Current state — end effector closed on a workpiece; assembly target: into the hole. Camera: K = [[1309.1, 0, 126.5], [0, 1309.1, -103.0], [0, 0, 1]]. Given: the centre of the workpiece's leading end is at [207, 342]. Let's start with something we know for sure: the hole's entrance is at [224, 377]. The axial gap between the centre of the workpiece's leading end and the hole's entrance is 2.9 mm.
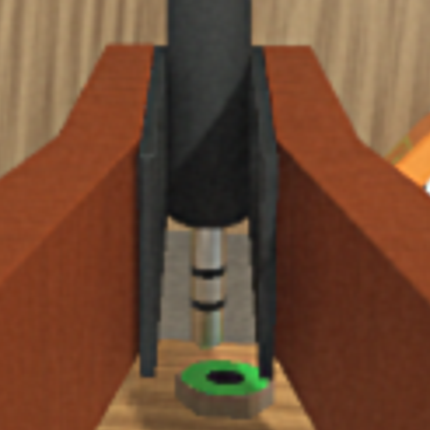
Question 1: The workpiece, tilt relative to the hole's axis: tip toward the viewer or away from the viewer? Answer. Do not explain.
away
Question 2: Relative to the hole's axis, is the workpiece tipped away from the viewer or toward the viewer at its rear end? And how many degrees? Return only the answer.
8.2° toward
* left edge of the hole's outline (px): [205, 376]
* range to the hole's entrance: 14.0 cm
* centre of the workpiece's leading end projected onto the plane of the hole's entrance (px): [206, 370]
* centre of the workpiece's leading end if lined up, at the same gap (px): [225, 348]
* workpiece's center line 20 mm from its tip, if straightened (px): [212, 145]
